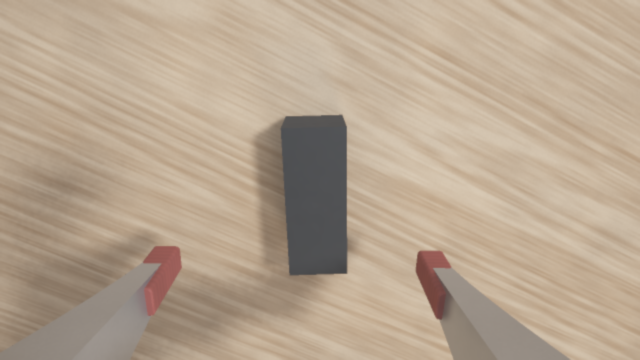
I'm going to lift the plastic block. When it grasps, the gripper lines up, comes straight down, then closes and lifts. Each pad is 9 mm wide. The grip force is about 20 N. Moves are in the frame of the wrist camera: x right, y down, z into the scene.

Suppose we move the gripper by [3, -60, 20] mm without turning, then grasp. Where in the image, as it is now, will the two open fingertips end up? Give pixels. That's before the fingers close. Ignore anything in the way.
[203, 122] and [413, 127]

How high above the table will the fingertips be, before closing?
15 mm

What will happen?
It's held firmly, and lifts cleanly.

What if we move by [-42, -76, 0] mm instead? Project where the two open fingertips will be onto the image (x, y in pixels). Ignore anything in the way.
[82, 78] and [318, 84]

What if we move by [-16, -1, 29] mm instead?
[168, 243] and [369, 247]
